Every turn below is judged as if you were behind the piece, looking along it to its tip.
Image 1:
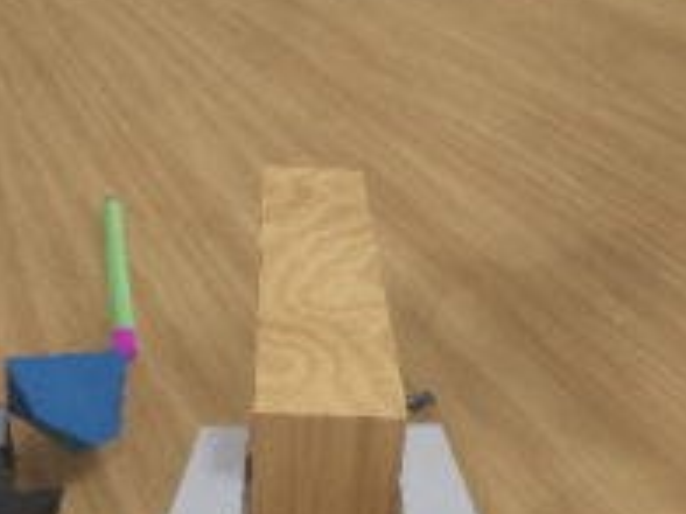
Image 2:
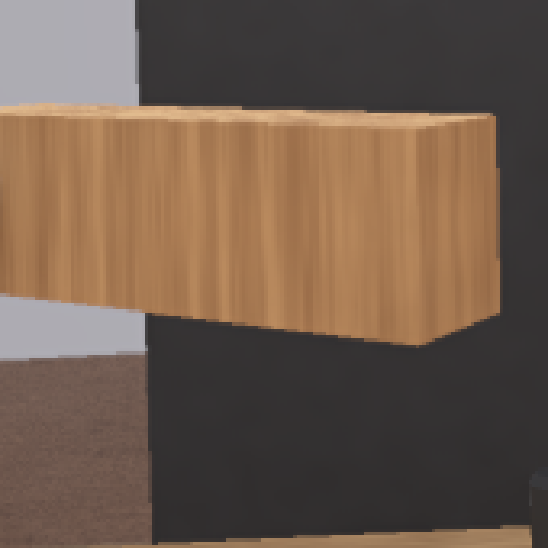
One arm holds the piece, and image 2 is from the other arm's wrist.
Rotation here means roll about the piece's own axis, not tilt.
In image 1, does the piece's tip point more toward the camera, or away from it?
away
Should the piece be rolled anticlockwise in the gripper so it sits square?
yes
